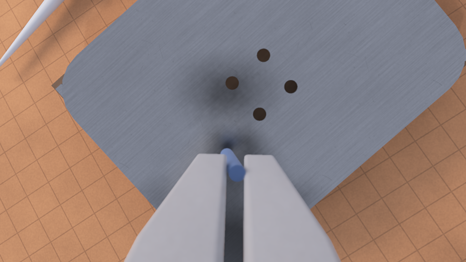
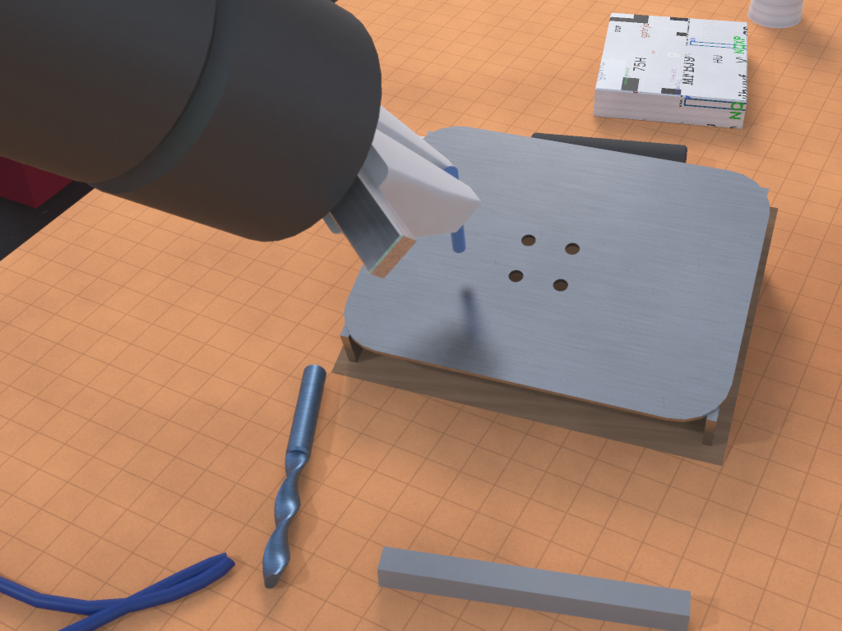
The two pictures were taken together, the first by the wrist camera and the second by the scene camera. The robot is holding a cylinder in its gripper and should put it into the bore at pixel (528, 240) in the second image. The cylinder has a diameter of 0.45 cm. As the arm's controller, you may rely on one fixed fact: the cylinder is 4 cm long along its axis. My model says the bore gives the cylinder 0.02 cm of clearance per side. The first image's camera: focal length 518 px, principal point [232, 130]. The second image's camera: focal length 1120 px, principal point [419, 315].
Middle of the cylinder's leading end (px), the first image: [226, 154]
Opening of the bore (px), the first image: [232, 83]
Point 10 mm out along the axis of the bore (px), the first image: [232, 82]
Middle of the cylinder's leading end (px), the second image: [459, 247]
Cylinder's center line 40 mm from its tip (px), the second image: [450, 172]
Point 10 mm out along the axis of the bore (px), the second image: [527, 222]
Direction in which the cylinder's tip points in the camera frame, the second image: [0.09, 0.50, 0.86]
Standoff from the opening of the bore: 13.2 mm
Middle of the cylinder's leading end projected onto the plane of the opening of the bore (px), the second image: [463, 270]
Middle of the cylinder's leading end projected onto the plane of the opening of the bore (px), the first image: [226, 150]
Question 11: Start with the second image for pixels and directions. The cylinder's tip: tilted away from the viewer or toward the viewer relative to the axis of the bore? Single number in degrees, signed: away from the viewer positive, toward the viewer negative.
4
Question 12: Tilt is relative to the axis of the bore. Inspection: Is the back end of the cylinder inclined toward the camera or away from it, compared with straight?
The back end is inclined 4° toward the camera.
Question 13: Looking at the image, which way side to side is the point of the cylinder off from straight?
Left
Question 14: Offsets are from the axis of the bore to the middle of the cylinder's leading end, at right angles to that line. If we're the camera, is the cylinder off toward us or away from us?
toward us
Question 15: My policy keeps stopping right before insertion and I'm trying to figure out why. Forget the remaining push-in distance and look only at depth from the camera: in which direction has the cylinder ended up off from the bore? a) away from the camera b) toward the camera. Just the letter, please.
b
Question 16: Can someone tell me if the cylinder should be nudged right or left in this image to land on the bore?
It should be nudged right.
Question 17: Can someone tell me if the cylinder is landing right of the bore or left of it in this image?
It's landing left of it.
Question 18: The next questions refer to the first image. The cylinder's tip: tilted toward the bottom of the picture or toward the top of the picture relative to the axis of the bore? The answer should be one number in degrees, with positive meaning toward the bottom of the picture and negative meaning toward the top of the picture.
0
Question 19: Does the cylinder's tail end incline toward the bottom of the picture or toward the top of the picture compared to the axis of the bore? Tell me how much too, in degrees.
0°
